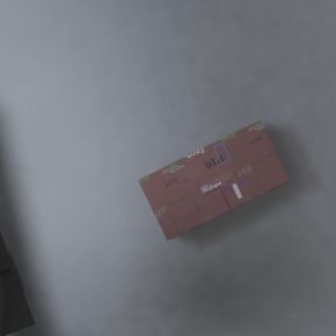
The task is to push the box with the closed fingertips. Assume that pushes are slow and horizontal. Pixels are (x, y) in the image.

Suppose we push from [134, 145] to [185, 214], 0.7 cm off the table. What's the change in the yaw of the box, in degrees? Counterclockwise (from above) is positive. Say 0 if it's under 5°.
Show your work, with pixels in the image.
In the image, it goes mostly down.
The center of mass is at [216, 180].
The push's line passes left of the center of mass.
Pushing down, left of the center of mass, turns it counterclockwise.
Answer: 49
